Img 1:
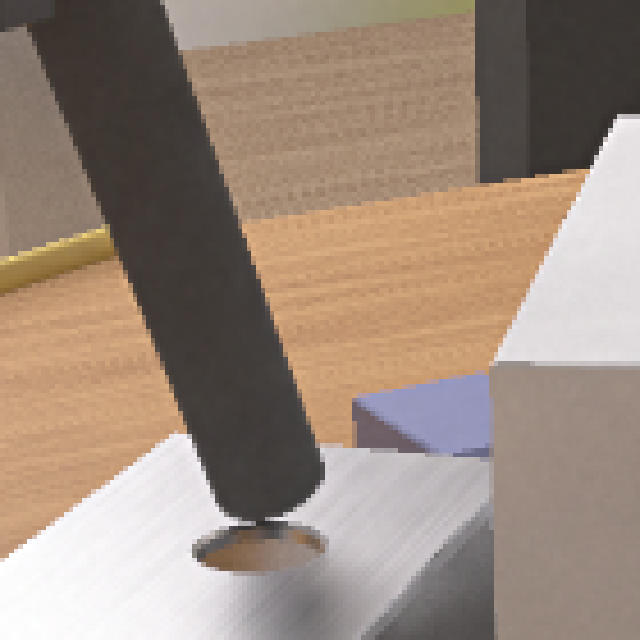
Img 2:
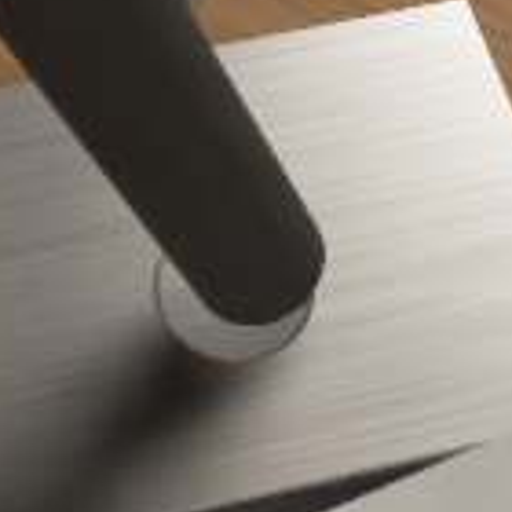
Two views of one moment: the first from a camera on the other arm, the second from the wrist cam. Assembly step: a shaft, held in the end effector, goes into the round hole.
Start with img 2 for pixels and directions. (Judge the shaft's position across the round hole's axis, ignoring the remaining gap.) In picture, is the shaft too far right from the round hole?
Yes

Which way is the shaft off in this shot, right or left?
It's off to the right.

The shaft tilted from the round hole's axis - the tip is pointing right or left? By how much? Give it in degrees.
right, 21°

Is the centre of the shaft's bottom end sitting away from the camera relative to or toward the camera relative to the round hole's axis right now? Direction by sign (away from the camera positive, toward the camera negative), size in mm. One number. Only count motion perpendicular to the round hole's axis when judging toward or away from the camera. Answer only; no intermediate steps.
-0.5
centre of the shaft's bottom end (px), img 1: (271, 487)
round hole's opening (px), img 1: (259, 546)
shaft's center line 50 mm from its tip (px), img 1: (152, 167)
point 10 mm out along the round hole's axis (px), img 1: (254, 477)
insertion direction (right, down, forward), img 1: [0.07, 0.88, 0.48]
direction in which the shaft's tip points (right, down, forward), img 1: [0.29, 0.67, 0.68]
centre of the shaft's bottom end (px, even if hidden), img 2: (259, 263)
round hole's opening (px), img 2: (233, 286)
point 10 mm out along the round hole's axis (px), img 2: (239, 248)
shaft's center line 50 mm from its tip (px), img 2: (103, 32)
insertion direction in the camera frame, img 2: [0.00, 0.57, 0.82]
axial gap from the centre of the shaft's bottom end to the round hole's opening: 8.0 mm
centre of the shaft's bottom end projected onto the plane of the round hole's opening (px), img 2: (254, 293)
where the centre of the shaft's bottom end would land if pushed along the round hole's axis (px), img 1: (275, 542)
